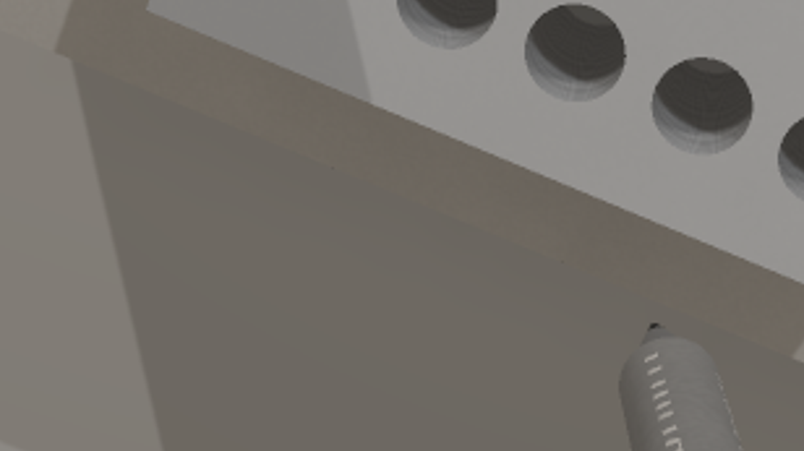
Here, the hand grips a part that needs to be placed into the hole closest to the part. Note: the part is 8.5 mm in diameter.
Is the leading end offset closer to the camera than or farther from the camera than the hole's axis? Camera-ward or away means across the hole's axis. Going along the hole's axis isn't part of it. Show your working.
Leading end at (654, 327), hole at (702, 106)
Gap along the axis ≈ 73.3 mm
Pushed straight in, it lands at (698, 99)
Its miss has a component of 6.4 px closer to the camera
Scale that way ≈ 8.38 px/mm
Offset = 6.4 / 8.38 = 0.8 mm
Final answer: closer
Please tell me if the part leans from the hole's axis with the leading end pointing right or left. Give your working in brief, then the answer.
Leading end at (654, 327)
20 mm back along its center line: (677, 416)
If it were straight, that would be at (637, 415)
The difference has a component of 39.5 px right
At about 12.37 px/mm, that's 39.5 / 12.37 = 3.2 mm
Its back end leans asin(3.2 / 20) = 9° that way, so its leading end points left
Final answer: left
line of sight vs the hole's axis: 16°
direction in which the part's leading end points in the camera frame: [-0.09, -0.33, 0.94]
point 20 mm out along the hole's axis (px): (692, 158)
